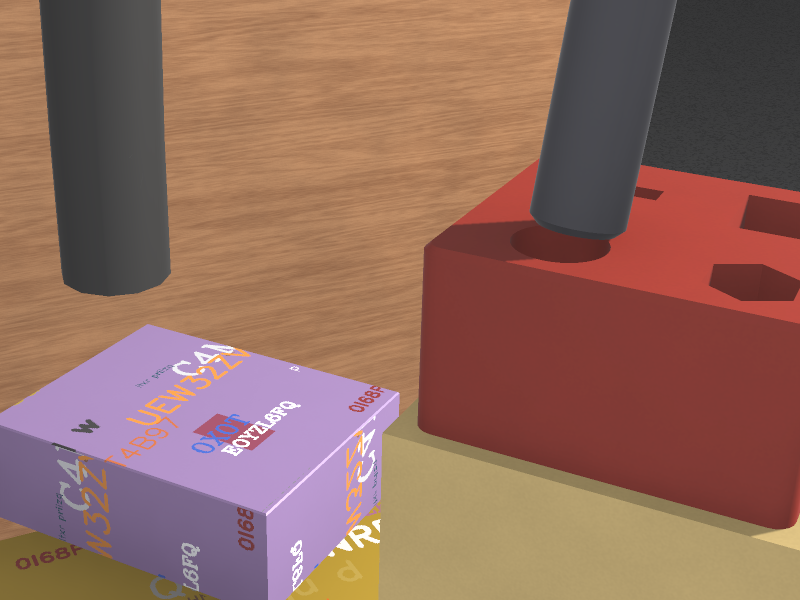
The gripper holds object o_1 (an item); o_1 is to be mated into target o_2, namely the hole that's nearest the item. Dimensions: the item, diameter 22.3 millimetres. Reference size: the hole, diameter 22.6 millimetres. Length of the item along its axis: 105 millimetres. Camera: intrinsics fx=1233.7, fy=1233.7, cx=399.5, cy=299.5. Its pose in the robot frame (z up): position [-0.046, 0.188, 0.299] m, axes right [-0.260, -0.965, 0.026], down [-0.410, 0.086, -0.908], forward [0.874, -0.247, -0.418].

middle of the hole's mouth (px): x=560, y=243
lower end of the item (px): x=576, y=228
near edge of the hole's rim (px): x=558, y=262
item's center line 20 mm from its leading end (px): x=593, y=141
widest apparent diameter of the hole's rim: 101 px
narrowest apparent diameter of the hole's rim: 37 px
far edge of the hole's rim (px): x=561, y=225
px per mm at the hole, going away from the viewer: 1.6
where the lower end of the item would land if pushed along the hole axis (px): x=575, y=235
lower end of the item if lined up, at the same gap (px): x=560, y=235
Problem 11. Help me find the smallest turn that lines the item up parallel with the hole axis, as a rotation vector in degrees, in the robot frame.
[-9, -5, 0]
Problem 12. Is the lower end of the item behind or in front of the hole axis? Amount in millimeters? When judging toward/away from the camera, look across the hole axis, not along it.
6 mm behind
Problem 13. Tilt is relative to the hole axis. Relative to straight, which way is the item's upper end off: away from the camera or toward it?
Its upper end is off away from the camera.
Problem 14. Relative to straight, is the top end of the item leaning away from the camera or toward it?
It leans 9 degrees away from the camera.
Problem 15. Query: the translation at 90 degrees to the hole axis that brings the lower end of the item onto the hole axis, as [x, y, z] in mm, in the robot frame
[-3.7, 5.2, 0.0]
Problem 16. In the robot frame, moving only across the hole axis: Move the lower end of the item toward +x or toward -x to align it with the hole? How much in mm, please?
4 mm -x
